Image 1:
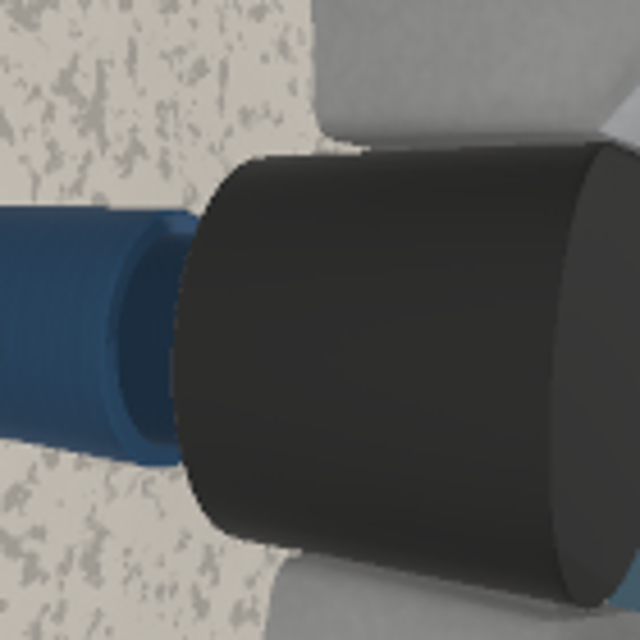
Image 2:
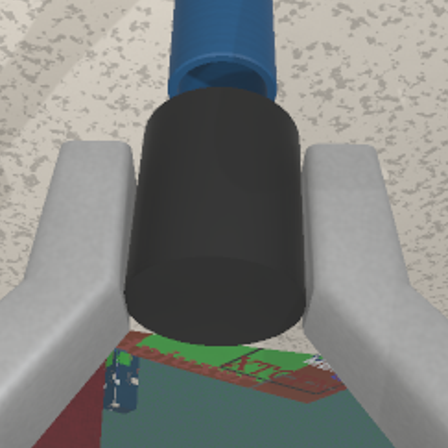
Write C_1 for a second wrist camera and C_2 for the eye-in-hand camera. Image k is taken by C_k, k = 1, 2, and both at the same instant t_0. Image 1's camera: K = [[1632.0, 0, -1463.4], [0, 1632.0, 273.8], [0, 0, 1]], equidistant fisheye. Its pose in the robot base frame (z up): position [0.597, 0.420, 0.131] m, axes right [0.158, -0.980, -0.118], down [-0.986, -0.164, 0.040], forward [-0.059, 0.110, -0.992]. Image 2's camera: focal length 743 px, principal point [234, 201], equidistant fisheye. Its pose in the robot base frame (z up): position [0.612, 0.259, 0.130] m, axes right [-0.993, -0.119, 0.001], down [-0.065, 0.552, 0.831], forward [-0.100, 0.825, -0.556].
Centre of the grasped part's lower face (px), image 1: [262, 349]
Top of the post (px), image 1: [176, 339]
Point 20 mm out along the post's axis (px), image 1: [431, 368]
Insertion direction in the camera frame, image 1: [0.12, -0.04, 0.99]
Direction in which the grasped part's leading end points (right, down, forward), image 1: [0.06, -0.02, 1.00]
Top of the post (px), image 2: [222, 93]
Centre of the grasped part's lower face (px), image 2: [221, 141]
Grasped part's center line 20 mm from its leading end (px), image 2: [215, 272]
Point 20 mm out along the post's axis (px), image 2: [220, 216]
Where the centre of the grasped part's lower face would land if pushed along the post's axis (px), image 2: [222, 96]
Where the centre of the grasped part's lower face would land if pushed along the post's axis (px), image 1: [169, 338]
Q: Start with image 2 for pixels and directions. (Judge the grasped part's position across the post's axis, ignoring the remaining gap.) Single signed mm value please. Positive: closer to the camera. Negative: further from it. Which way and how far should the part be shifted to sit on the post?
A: 1
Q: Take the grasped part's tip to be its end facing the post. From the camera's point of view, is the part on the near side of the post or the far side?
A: The far side.
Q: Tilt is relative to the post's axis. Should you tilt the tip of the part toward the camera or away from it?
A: toward
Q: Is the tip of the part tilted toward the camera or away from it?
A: away
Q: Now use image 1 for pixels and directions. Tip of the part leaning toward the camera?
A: Yes
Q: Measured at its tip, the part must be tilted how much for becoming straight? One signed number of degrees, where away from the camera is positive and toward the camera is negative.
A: +3.3°
